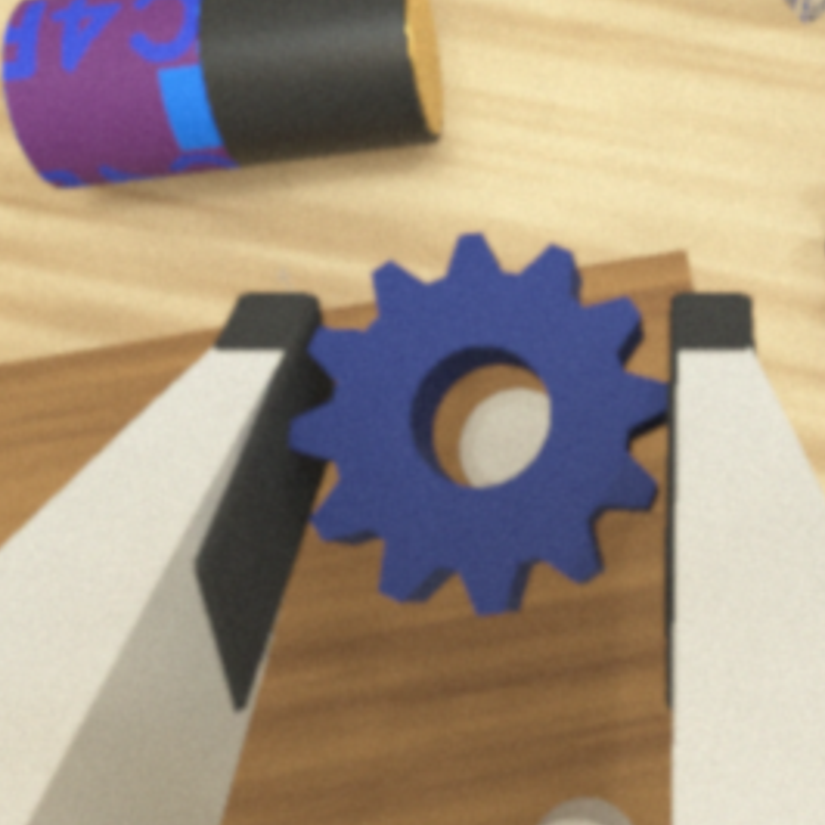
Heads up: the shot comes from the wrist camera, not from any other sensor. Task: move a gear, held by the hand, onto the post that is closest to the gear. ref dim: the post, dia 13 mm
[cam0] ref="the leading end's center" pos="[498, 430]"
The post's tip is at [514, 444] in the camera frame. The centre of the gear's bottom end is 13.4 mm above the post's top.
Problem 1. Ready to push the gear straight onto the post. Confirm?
Yes. It's lined up and straight, so slide it straight on.
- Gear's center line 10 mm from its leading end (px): [482, 417]
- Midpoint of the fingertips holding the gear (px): [501, 361]
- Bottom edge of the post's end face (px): [513, 485]
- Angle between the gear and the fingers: 50°
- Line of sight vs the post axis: 10°
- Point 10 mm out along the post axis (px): [502, 433]
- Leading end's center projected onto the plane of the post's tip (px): [514, 444]
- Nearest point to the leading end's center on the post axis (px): [498, 430]
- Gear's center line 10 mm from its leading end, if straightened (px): [483, 417]
